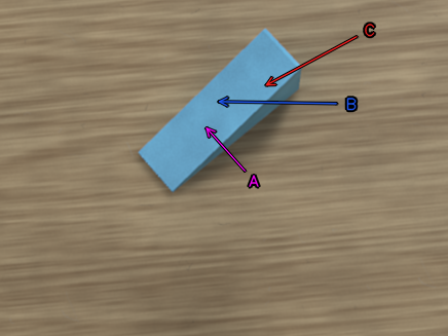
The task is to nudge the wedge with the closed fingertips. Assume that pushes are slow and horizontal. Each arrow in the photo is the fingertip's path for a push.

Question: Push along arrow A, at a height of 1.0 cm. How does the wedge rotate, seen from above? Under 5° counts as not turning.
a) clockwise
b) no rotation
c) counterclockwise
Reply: a
